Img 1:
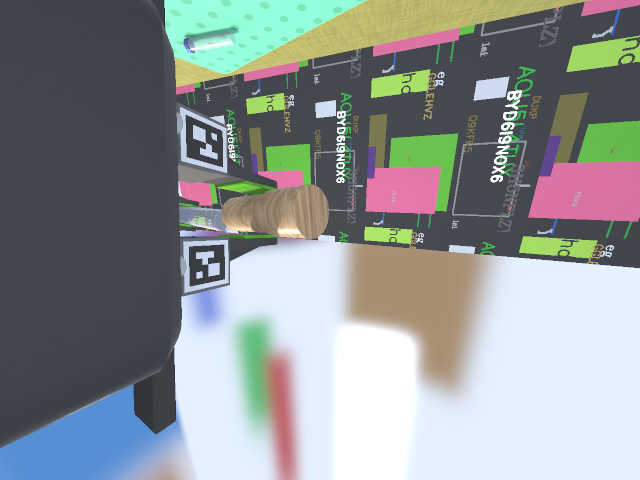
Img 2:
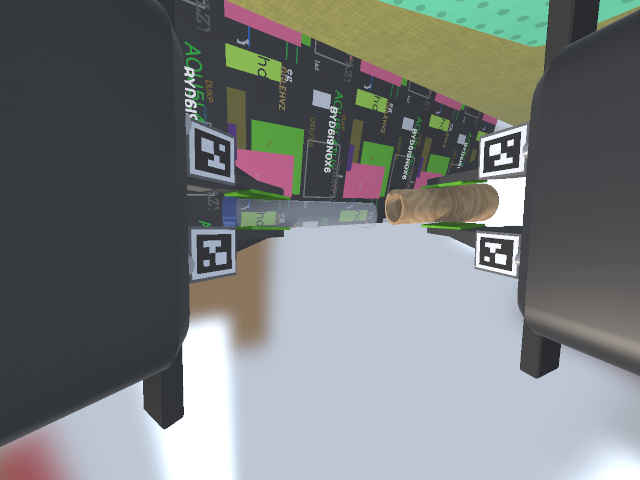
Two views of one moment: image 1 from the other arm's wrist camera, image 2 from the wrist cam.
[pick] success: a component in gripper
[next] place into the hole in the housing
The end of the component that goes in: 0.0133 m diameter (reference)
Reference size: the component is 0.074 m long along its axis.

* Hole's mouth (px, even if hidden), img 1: [237, 214]
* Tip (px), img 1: [225, 220]
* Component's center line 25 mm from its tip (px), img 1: [207, 218]
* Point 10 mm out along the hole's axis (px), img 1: [228, 214]
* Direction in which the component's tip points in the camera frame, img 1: [0.76, 0.13, -0.63]
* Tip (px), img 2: [372, 215]
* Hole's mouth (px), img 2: [393, 207]
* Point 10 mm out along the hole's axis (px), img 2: [376, 208]
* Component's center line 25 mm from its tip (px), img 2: [326, 214]
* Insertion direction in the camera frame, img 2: [0.98, -0.08, 0.18]
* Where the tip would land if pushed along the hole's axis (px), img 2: [393, 214]
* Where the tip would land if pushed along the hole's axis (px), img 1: [236, 221]

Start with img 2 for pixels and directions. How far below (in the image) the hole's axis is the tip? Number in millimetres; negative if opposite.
4

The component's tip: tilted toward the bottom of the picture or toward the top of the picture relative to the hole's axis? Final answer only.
Down
